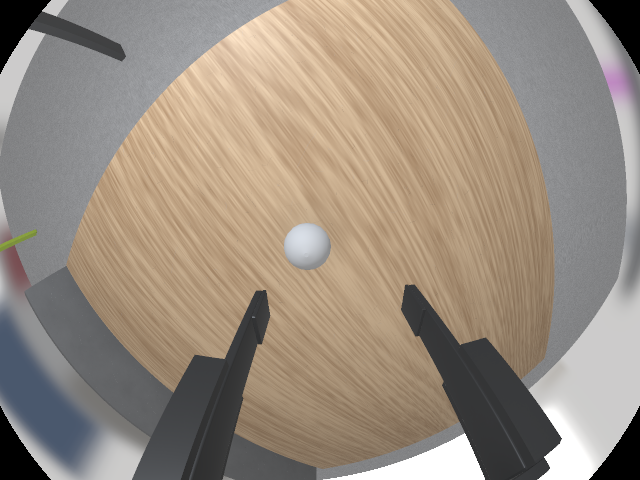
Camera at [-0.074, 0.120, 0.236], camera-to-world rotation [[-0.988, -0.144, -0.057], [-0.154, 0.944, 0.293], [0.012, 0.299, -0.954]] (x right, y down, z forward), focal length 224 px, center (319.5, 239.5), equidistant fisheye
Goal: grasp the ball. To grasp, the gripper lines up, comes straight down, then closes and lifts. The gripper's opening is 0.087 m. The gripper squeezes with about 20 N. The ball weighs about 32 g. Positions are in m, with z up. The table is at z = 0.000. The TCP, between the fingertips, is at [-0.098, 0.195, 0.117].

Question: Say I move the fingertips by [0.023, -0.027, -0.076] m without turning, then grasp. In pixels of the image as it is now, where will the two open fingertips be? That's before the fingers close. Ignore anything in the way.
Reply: [263, 227] and [358, 224]

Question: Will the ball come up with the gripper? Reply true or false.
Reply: false

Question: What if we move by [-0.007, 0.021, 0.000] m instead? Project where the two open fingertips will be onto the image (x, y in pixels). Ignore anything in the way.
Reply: [277, 328] and [402, 322]

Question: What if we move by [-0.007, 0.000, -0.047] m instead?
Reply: [288, 273] and [391, 269]

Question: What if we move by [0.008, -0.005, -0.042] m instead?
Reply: [269, 267] and [377, 263]

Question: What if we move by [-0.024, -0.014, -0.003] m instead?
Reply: [309, 287] and [438, 279]

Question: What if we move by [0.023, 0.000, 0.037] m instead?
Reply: [212, 332] and [384, 332]

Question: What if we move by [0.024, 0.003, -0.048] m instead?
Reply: [252, 269] and [356, 267]

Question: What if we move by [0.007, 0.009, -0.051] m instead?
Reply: [271, 277] and [372, 274]

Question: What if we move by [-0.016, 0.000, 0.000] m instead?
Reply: [293, 307] and [423, 299]
